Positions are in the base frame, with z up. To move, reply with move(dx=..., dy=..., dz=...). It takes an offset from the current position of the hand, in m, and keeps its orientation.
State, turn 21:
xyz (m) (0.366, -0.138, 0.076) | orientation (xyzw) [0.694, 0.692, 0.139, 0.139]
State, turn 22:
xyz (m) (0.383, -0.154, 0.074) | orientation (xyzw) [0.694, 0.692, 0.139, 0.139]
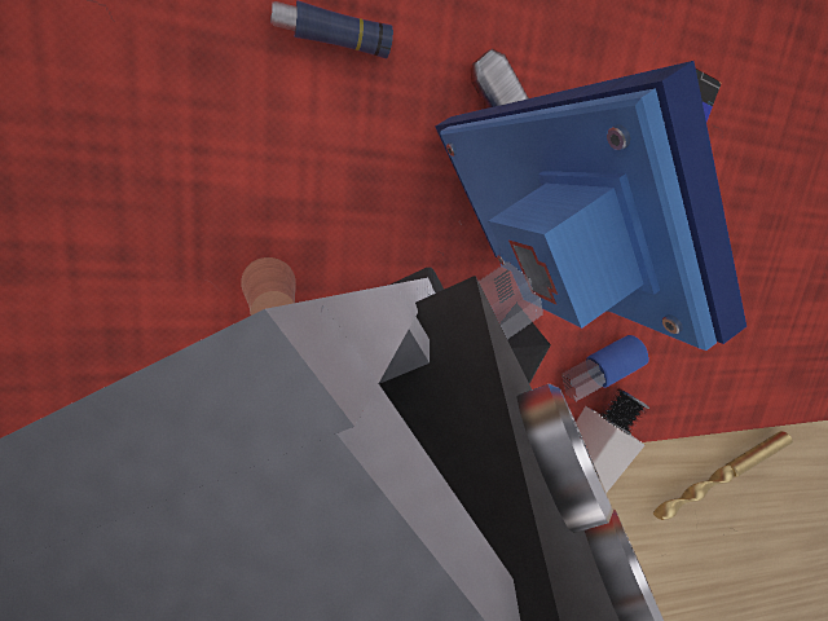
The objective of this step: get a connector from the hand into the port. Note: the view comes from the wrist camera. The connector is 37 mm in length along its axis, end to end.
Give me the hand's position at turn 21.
(0.366, -0.138, 0.076)

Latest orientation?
[0.694, 0.692, 0.139, 0.139]

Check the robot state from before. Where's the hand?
(0.383, -0.154, 0.074)
